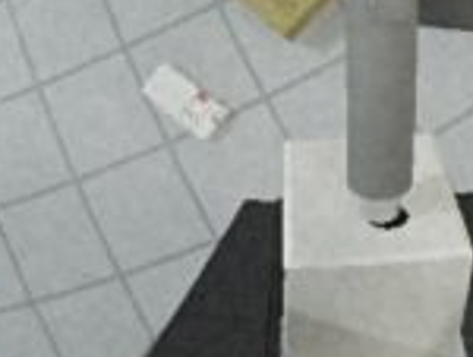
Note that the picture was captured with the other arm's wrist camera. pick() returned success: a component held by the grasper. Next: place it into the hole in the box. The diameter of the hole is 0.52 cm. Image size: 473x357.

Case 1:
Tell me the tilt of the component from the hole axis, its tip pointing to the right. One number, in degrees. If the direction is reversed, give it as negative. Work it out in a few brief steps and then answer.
Tip at (379, 211)
20 mm back along its center line: (381, 77)
If it were straight, that would be at (385, 81)
The difference has a component of 4.2 px to the left
At about 9.12 px/mm, that's 4.2 / 9.12 = 0.5 mm
Its tail end leans asin(0.5 / 20) = 1° that way, so its tip points to the right
Answer: 1
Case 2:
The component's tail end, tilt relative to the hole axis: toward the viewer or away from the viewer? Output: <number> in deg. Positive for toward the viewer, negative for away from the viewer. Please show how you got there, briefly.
If it were straight, the component would be seen about 48° from end-on
It's seen about 50° from end-on
Its tail end leans 50 - 48 = 2° away from the viewer, so its tip points toward the viewer
Answer: -2
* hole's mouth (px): (387, 216)
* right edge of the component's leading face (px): (399, 211)
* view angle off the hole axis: 47°
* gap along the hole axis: 1.1 mm
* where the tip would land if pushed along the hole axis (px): (379, 217)
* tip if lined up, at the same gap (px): (388, 210)
